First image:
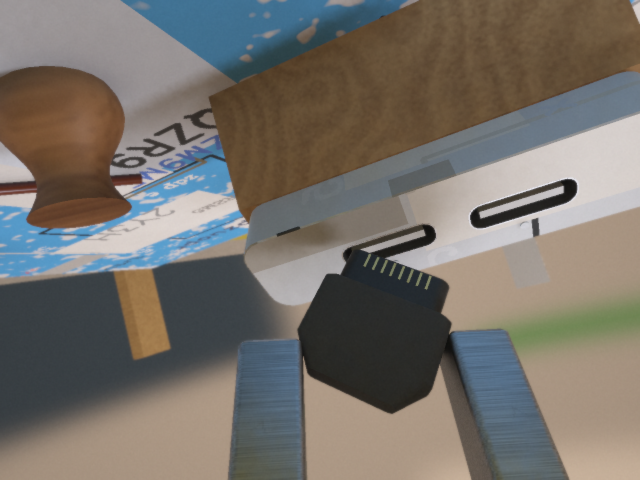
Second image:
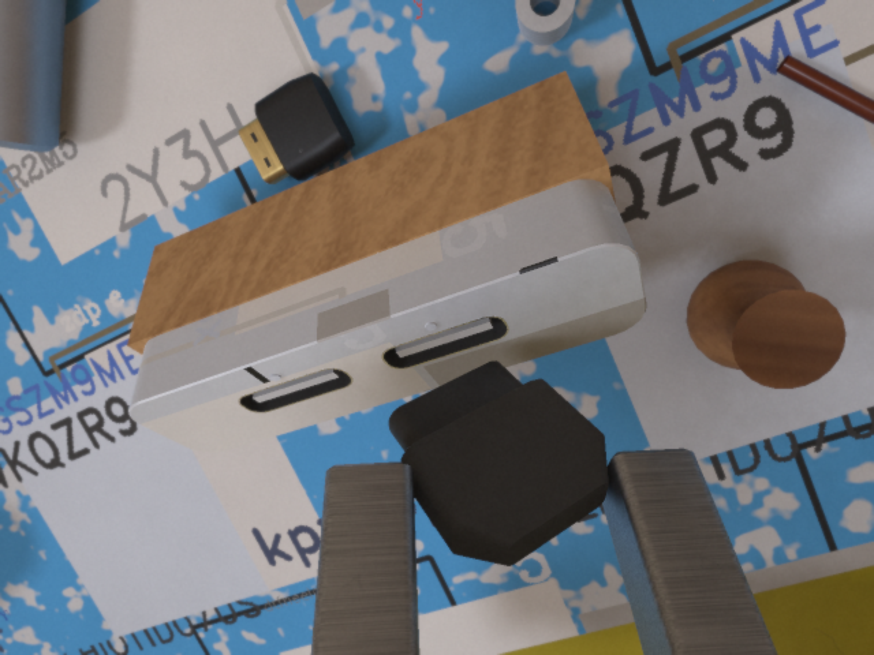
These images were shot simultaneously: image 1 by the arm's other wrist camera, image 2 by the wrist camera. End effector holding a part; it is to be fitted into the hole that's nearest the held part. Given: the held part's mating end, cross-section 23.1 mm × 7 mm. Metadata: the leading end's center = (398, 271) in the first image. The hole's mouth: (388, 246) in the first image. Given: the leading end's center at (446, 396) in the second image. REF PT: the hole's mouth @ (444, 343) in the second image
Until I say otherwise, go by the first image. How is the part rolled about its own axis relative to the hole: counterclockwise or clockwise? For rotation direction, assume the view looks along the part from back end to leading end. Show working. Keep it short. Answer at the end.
Across its leading end, its midline runs from (351, 254) to (448, 289)
Matched to the hole, that would run from (354, 265) to (449, 277)
So it's rolled about 24° clockwise
Answer: Clockwise

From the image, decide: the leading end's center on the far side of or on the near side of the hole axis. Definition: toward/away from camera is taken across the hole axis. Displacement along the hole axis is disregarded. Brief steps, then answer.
The first image: leading end at (398, 271), hole at (388, 246)
The second image: leading end at (446, 396), hole at (444, 343)
Let g be the gap along the axis, d the offset away from the first image's camera, and s the offset to the right in the first image
s ≈ 1.0 mm
In the first image it looks 6.1 mm out along the axis: 0.69 g + 0.72 d - 0.01 s = 6.1
In the second image it looks 9.0 mm out along the axis: 0.82 g - 0.56 d + 0.1 s = 9.0
Solving: g = 10.1 mm, d = -1.2 mm
Answer: Near side

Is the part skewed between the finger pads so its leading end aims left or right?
Right

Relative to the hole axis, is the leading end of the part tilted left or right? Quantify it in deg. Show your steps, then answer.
Leading end at (398, 271)
20 mm back along its center line: (366, 349)
If it were straight, that would be at (415, 347)
The difference has a component of 49.4 px left
At about 5.11 px/mm, that's 49.4 / 5.11 = 9.7 mm
Its back end leans asin(9.7 / 20) = 29° that way, so its leading end points right
Answer: Right, 29°

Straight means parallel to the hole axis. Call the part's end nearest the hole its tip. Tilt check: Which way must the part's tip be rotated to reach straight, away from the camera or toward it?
The tip must be rotated 6° away from the camera.

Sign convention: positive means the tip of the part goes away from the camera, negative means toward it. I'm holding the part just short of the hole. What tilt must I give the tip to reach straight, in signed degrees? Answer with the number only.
6
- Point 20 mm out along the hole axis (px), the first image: (402, 310)
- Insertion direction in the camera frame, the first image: [-0.02, -0.67, 0.74]
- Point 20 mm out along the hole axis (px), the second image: (457, 445)
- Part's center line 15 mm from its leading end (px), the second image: (498, 455)
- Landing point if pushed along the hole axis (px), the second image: (440, 348)
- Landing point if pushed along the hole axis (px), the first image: (391, 241)
